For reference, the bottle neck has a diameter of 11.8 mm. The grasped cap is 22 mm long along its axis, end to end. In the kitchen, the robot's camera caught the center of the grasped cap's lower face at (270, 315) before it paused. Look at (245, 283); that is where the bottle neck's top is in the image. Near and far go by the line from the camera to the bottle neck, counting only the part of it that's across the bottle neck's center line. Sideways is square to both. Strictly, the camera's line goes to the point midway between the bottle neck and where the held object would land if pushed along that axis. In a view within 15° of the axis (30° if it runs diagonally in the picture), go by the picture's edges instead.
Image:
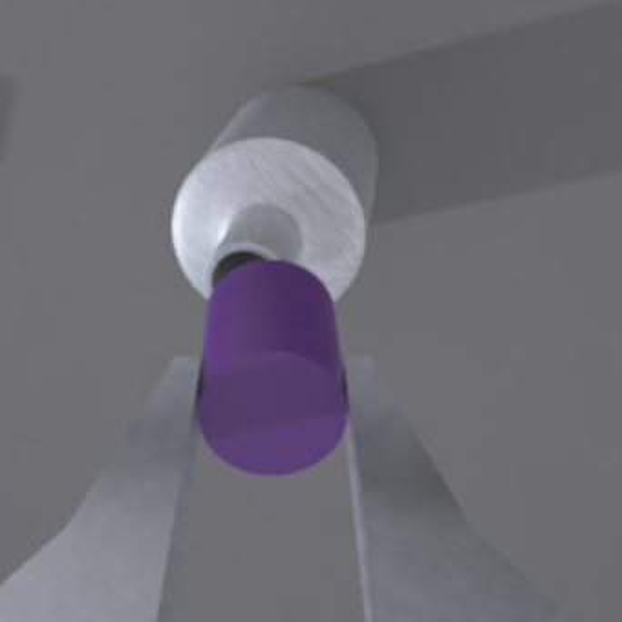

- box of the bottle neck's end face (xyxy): [203, 243, 287, 322]
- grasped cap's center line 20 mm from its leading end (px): (272, 403)
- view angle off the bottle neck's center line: 23°
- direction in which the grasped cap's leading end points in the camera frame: [-0.02, -0.41, 0.91]
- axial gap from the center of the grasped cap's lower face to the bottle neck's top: 8 mm
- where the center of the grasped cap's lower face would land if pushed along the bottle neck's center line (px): (278, 293)
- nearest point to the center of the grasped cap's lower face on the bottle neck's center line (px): (235, 305)

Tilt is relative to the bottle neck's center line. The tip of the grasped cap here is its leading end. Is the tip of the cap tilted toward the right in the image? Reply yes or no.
no

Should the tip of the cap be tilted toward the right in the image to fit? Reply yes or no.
yes

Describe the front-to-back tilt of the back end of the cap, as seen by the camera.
Leaning away from the camera
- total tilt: 12°
